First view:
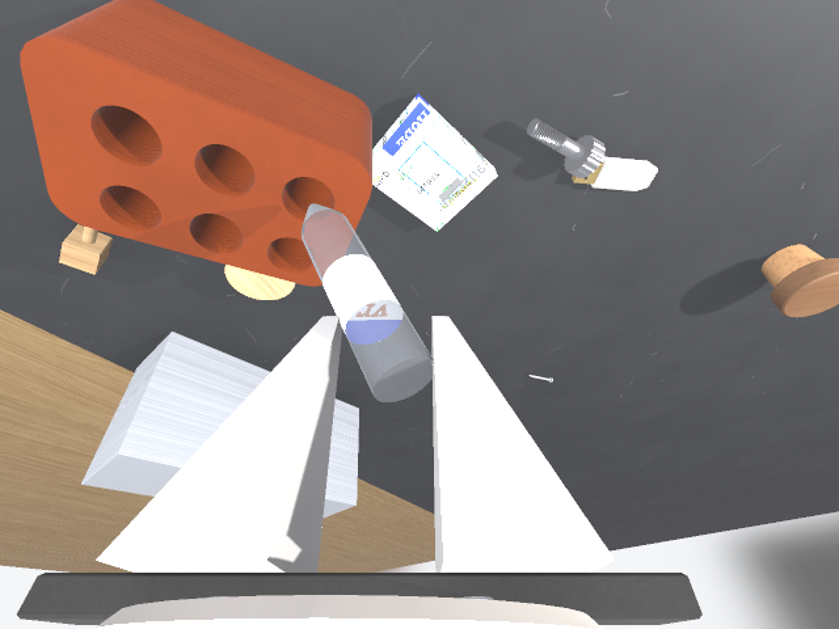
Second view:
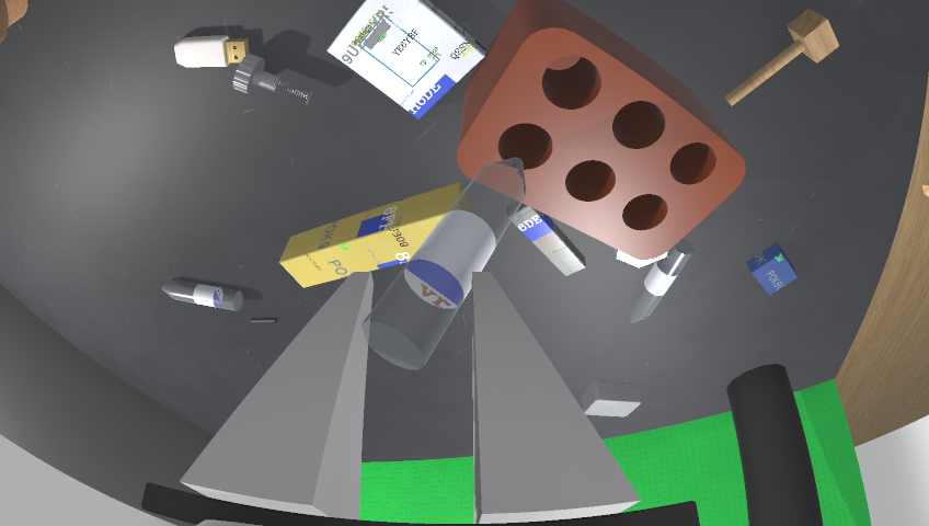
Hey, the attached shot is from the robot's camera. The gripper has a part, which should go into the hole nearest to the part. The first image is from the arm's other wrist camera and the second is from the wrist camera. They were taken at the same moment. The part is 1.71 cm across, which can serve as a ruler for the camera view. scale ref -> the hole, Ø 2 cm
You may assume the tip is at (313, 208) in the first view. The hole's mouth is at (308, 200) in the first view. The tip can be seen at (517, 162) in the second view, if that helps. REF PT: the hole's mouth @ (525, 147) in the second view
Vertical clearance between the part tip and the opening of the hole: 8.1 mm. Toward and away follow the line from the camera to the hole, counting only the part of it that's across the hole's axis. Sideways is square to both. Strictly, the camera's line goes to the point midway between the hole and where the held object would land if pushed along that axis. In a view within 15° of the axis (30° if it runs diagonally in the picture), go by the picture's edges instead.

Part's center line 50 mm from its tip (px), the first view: (360, 296)
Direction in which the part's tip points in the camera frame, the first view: [-0.44, -0.68, 0.59]
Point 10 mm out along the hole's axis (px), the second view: (526, 162)
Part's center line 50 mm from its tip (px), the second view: (453, 255)
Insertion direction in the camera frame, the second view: [0.08, -0.74, 0.66]
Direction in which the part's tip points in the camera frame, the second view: [0.44, -0.67, 0.60]
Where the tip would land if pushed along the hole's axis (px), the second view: (516, 150)
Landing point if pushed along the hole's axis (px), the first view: (316, 196)
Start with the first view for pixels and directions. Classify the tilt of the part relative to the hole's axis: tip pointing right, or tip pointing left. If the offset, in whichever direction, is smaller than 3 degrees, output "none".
Left
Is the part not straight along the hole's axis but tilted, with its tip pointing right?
No
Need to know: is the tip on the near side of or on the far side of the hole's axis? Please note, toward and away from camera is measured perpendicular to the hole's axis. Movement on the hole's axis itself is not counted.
Near side
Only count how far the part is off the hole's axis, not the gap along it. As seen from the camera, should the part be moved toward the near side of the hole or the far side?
far
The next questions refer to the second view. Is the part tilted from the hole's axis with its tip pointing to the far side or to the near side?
Far side
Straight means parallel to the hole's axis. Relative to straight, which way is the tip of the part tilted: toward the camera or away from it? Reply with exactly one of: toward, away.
away
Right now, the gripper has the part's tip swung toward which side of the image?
Right
